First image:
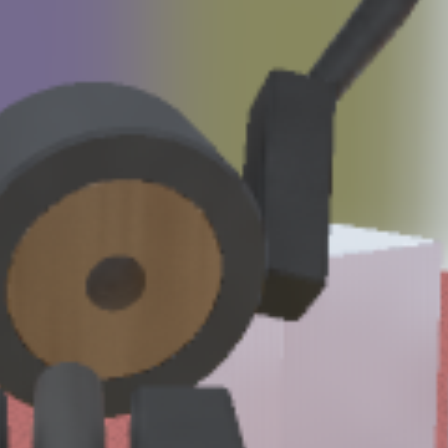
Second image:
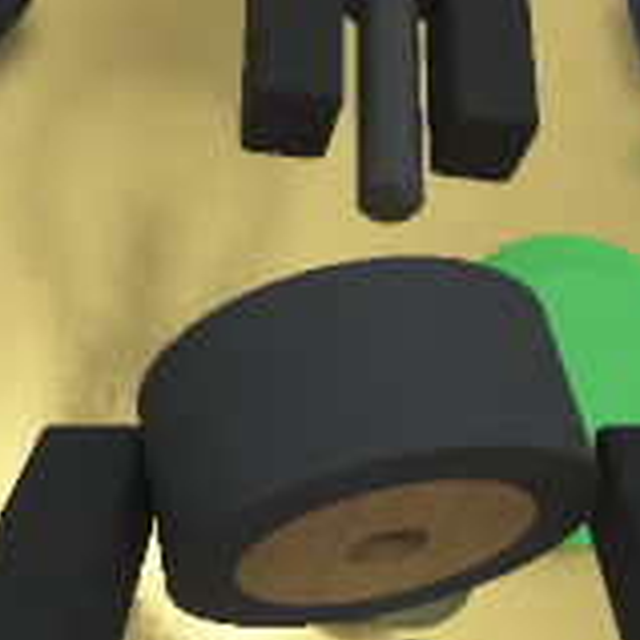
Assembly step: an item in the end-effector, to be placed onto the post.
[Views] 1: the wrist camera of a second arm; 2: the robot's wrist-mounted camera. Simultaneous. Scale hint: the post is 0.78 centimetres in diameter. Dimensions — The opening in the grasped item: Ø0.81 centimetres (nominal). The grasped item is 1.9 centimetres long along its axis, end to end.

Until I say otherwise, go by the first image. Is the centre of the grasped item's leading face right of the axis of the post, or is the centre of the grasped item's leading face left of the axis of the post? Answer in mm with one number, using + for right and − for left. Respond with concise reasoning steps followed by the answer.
Leading end at (116, 283), post at (69, 388)
Gap along the axis ≈ 22.1 mm
Pushed straight on, it lands at (123, 357)
Its miss has a component of 55.3 px right
Scale that way ≈ 8.82 px/mm
Offset = 55.3 / 8.82 = 6.3 mm
=> 6.3
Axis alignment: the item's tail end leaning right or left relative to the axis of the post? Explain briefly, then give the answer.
Leading end at (116, 283)
10 mm back along its center line: (98, 251)
If it were straight, that would be at (113, 255)
The difference has a component of 15.1 px left
At about 7.31 px/mm, that's 15.1 / 7.31 = 2.1 mm
Its tail end leans asin(2.1 / 10) = 12° that way, so its leading end points right
=> Left
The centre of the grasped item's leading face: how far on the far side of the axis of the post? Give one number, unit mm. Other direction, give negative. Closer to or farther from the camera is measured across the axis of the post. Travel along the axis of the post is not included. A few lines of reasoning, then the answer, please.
The first image: leading end at (116, 283), post at (69, 388)
The second image: leading end at (343, 368), post at (389, 211)
Let g be the gap along the axis, d the offset away from the first image's camera, and s the offset to the right in the first image
s ≈ 6.3 mm
In the first image it looks 13.5 mm out along the axis: 0.46 g - 0.89 d + 0.04 s = 13.5
In the second image it looks 15.8 mm out along the axis: 0.84 g + 0.52 d - 0.16 s = 15.8
Solving: g = 22.1 mm, d = -3.4 mm
=> -3.4
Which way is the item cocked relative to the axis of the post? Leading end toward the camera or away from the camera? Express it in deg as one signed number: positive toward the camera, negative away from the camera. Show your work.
Leading end at (116, 283)
10 mm back along its center line: (98, 251)
If it were straight, that would be at (113, 255)
The difference has a component of 5.7 px toward the camera
At about 6.82 px/mm, that's 5.7 / 6.82 = 0.8 mm
Its tail end leans asin(0.8 / 10) = 5° that way, so its leading end points away from the camera
=> -5
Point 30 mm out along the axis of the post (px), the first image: (69, 287)
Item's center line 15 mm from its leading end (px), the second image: (376, 503)
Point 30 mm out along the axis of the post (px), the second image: (393, 459)
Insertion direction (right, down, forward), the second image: [0.01, -0.87, 0.49]
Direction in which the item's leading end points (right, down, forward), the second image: [-0.21, -0.84, 0.50]
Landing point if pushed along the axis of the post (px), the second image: (344, 186)
